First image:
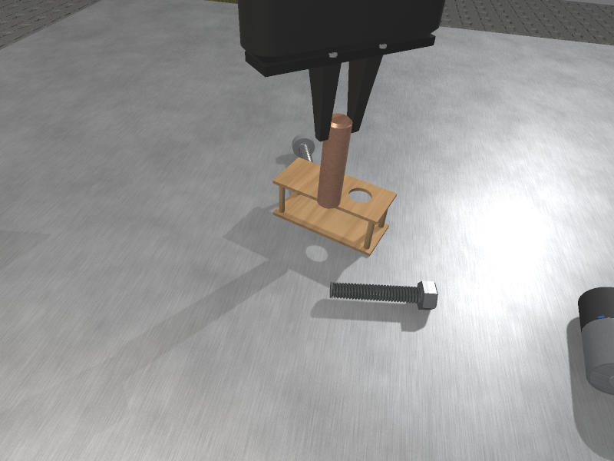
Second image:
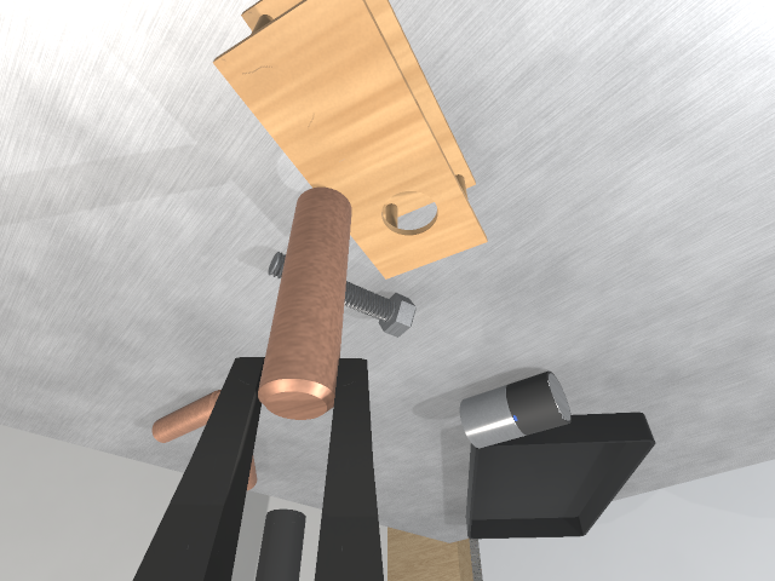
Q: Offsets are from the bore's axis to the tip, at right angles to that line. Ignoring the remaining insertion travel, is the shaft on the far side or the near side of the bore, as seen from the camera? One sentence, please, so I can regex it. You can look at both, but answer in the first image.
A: It is on the near side.
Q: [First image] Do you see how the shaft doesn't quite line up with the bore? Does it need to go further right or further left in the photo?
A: It needs to go further right.
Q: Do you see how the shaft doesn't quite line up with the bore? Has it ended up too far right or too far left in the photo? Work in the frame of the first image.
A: It's ended up too far left.
